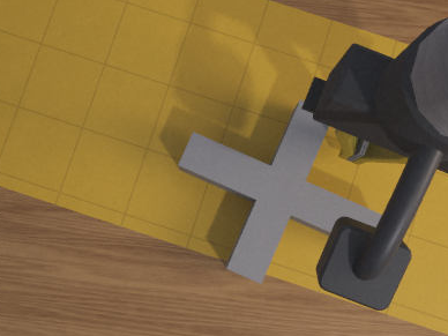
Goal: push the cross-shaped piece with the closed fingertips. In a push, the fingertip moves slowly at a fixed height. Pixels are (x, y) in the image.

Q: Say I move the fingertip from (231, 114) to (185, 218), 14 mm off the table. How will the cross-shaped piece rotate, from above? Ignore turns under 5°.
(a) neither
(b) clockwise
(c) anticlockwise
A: c
